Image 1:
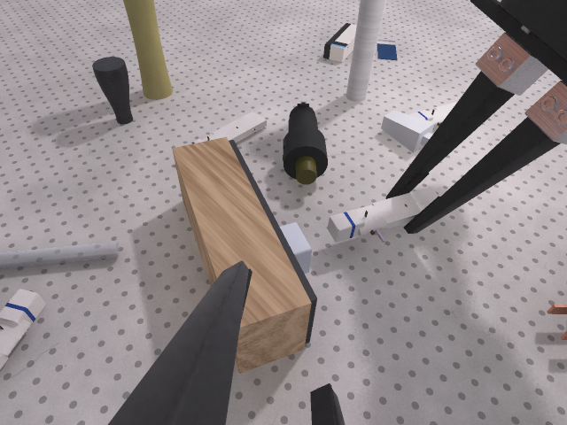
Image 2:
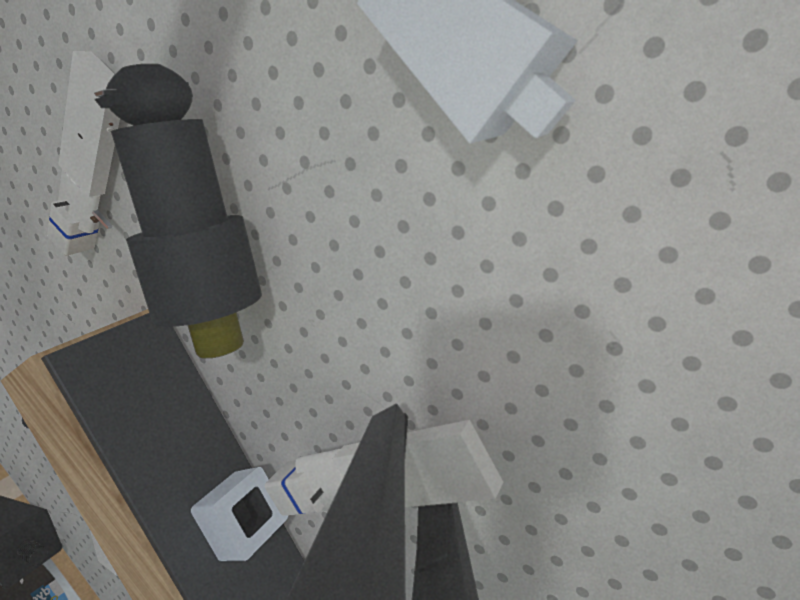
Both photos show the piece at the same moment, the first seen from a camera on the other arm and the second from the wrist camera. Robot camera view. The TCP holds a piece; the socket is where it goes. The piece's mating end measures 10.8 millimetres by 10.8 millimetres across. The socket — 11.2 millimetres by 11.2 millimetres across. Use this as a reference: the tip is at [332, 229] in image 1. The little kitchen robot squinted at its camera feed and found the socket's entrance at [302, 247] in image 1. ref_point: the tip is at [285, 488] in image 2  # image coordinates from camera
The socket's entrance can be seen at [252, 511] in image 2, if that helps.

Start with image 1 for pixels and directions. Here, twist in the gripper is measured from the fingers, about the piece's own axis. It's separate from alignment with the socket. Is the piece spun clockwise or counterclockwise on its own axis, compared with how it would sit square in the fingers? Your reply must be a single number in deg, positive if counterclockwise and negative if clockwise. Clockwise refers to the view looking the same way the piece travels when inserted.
-8
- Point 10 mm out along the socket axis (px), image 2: [272, 509]
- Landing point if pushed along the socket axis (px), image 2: [245, 494]

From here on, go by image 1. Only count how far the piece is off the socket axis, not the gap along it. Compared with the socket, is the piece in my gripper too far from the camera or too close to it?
It's too far from the camera.

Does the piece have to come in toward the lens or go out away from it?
in

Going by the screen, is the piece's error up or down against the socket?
The error is up on the screen.
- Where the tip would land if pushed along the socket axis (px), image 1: [297, 239]
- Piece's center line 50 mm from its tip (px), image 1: [412, 206]
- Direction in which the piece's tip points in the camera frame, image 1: [-0.93, 0.25, -0.26]
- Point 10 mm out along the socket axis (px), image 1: [320, 242]

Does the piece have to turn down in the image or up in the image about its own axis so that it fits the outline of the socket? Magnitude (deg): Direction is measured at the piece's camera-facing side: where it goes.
Up, 2°
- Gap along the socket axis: 2.02 cm
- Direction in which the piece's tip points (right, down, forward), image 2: [-0.74, 0.32, 0.59]
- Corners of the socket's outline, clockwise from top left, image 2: [229, 508], [257, 484], [274, 514], [248, 540]

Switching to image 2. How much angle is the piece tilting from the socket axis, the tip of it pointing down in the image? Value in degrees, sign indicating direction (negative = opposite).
0
